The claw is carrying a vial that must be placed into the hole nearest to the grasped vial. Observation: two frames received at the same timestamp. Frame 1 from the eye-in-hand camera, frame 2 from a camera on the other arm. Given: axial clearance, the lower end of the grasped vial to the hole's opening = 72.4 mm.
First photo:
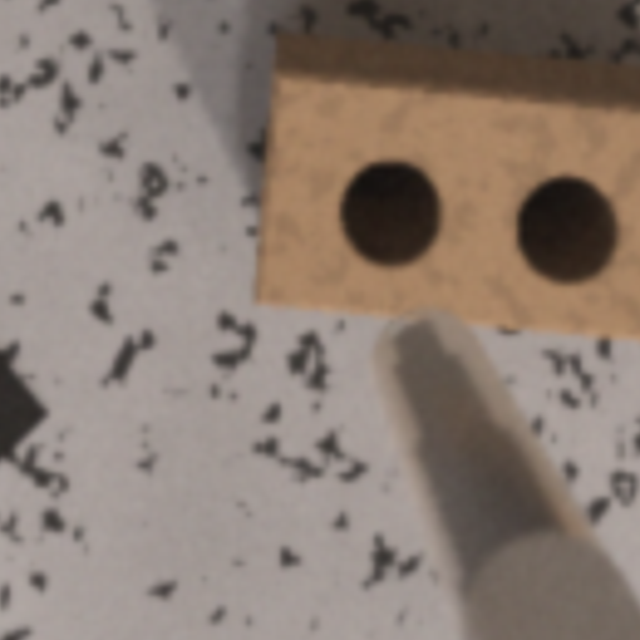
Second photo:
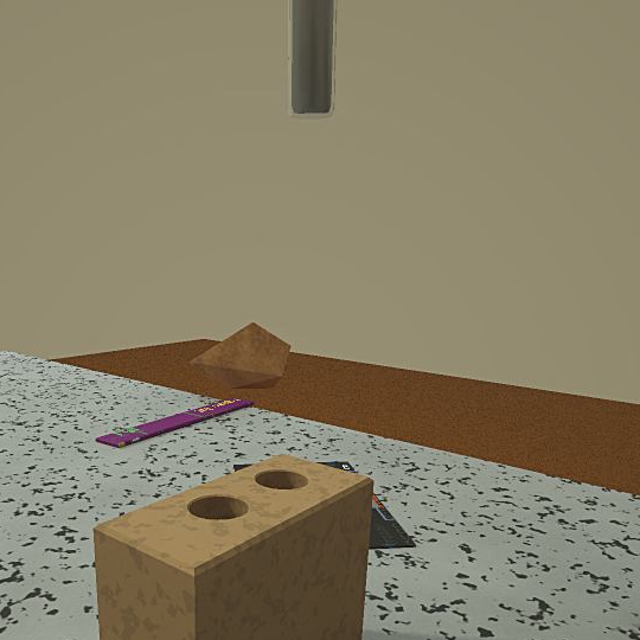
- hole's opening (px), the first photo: (391, 212)
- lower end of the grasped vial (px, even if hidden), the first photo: (426, 366)
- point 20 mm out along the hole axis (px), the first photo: (402, 250)
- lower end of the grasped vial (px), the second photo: (311, 116)
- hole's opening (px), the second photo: (282, 478)
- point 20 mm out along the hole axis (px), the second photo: (285, 389)
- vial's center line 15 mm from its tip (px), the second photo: (312, 23)
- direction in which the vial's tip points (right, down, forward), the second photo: [0.01, 0.95, 0.32]
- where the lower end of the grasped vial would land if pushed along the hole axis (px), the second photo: (296, 479)
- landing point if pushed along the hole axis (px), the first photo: (375, 188)

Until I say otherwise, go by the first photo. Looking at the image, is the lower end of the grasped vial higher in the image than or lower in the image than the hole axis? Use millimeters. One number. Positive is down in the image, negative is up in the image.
-2.7

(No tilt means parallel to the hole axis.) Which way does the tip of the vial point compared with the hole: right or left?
Left

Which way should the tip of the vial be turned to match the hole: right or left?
Right

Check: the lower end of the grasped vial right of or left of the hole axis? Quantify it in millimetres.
left, 1.7 mm

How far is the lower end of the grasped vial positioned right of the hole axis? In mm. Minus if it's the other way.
-1.7
